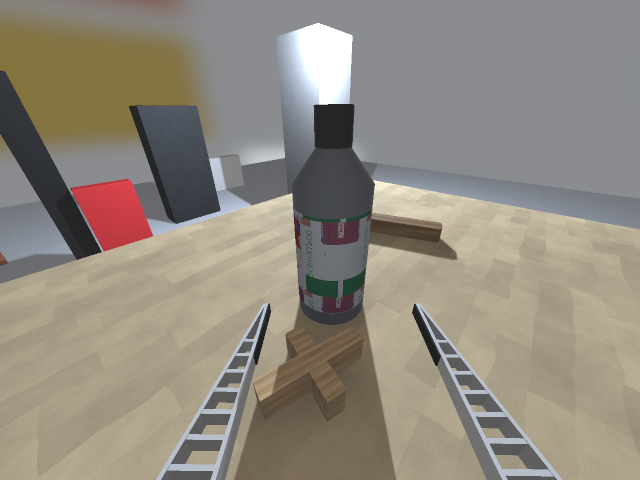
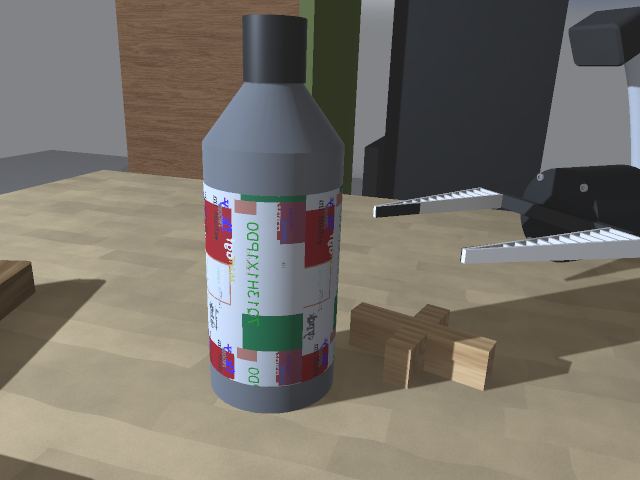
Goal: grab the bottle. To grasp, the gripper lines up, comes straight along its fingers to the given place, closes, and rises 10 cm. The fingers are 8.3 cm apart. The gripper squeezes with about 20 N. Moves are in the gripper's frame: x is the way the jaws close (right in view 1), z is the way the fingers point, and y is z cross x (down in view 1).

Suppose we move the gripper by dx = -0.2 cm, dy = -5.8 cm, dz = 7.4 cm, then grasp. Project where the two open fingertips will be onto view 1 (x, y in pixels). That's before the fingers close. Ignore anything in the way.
(278, 177) and (390, 176)

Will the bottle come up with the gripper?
No

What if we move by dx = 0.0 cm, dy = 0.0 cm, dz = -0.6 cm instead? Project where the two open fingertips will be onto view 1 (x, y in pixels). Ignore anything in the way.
(268, 315) and (416, 316)

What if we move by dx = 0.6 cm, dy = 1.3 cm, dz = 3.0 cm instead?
(288, 291) and (403, 291)

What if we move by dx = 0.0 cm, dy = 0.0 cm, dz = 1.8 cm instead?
(276, 287) and (403, 287)

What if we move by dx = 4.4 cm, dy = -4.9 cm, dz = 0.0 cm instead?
(349, 232) and (524, 232)

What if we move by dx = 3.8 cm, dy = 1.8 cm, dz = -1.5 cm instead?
(335, 350) and (484, 351)

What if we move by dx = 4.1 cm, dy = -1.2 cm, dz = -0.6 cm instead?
(341, 299) and (498, 299)
